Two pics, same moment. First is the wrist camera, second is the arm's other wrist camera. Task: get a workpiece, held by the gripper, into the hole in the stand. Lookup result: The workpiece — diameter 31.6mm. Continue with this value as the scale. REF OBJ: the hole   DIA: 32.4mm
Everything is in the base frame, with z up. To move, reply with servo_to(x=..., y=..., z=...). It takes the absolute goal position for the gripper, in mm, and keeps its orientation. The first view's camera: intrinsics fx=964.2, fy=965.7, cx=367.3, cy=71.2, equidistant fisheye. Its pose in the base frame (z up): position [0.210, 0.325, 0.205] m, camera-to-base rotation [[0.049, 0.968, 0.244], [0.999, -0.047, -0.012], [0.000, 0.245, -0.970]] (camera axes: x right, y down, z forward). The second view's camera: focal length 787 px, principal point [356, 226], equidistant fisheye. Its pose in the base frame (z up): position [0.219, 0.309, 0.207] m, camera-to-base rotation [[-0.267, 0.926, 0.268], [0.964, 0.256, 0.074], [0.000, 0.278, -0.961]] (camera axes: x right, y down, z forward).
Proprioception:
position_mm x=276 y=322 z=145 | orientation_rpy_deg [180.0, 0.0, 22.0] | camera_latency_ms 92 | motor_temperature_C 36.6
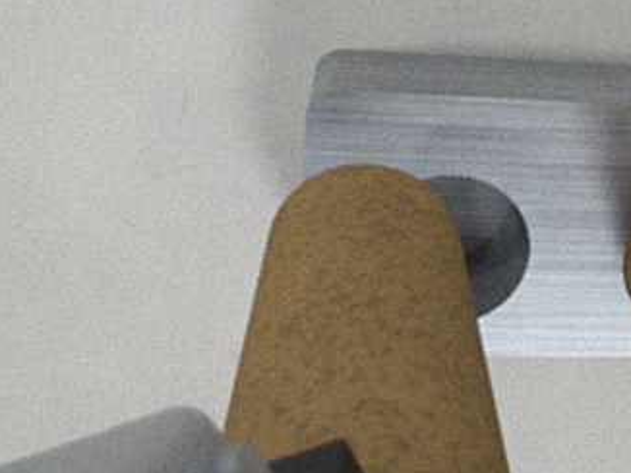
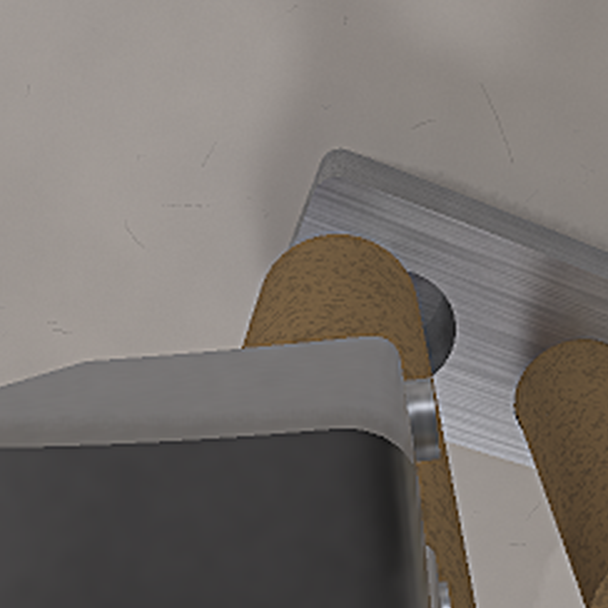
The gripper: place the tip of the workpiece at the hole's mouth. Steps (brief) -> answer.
Now at x=276 y=322 z=145
Move by x=14 y=16 z=-28
x: 276 + 14 = 290
y: 322 + 16 = 338
z: 145 - 28 = 117
Answer: servo_to(x=290, y=338, z=117)
